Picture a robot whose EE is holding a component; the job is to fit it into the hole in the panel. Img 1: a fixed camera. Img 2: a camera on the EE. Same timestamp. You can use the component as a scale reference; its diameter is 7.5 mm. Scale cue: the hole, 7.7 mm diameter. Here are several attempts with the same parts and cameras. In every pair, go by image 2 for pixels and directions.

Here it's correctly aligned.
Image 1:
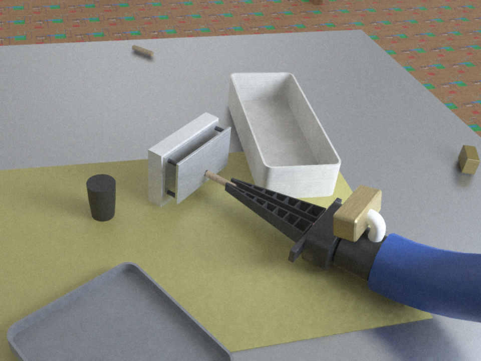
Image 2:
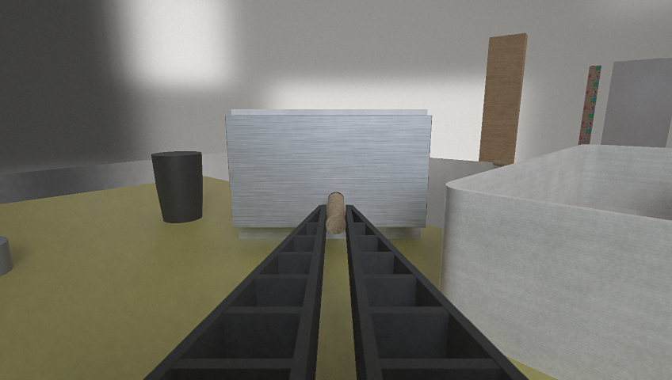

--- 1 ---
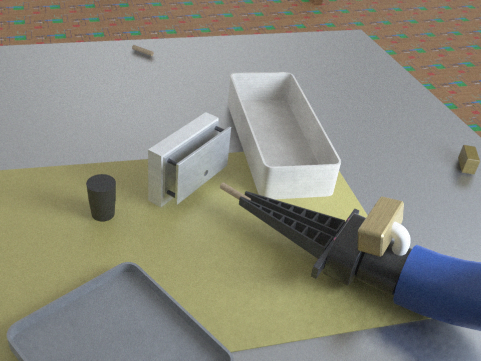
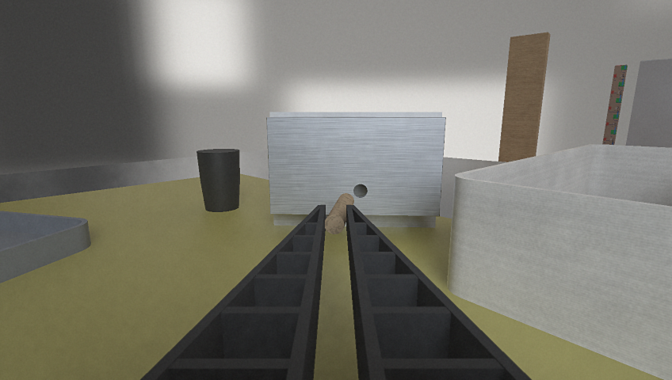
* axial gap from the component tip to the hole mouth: 27.1 mm

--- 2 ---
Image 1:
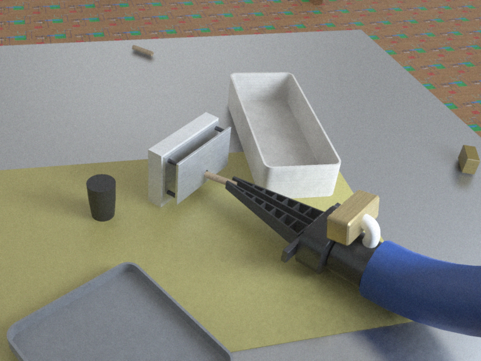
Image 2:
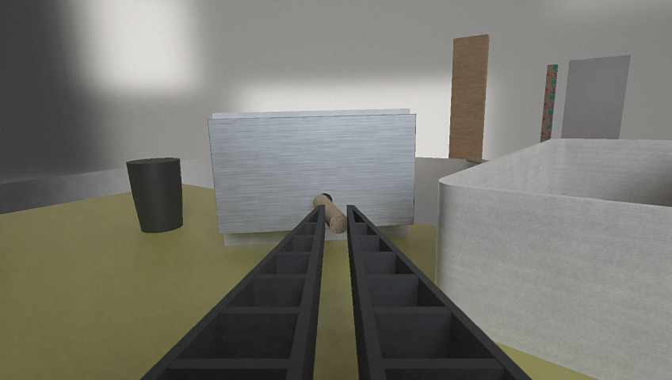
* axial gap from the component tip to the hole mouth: 1.2 mm

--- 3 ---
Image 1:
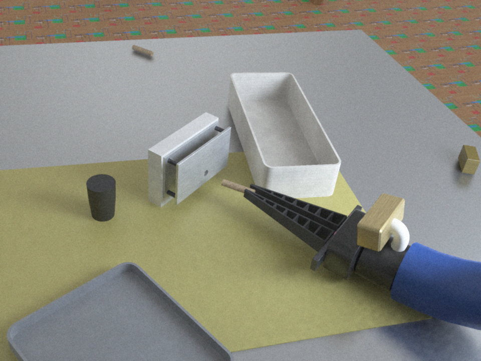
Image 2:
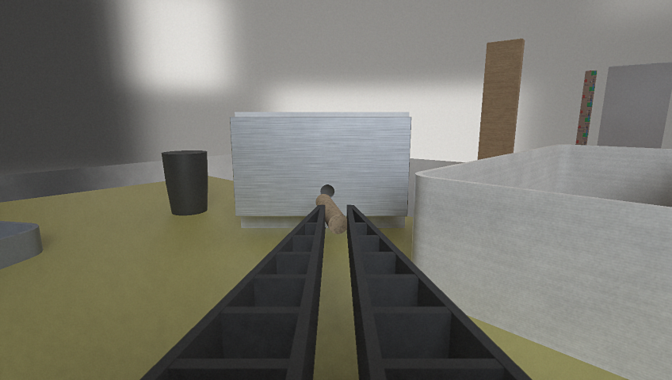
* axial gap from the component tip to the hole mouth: 24.0 mm

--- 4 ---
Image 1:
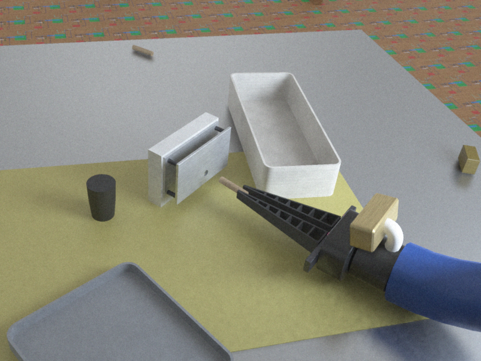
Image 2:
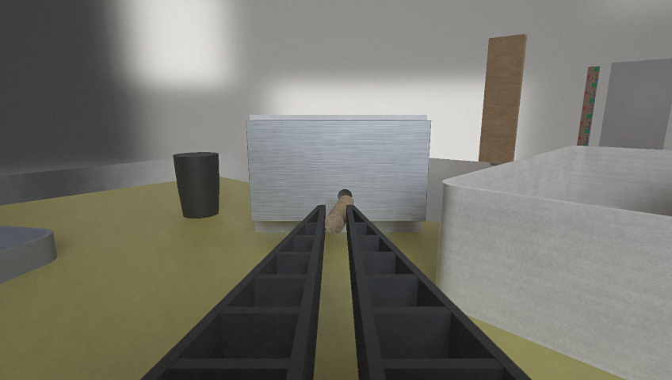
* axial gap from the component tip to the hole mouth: 20.5 mm

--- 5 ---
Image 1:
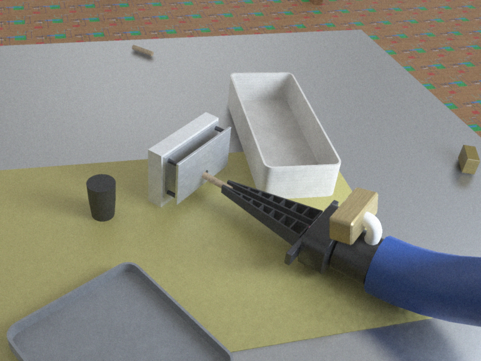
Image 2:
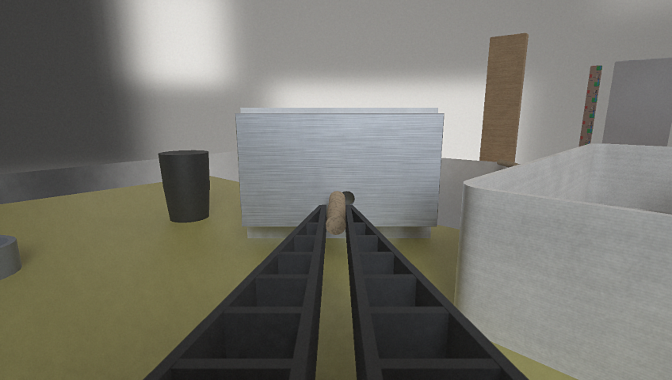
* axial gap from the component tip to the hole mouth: 0.3 mm
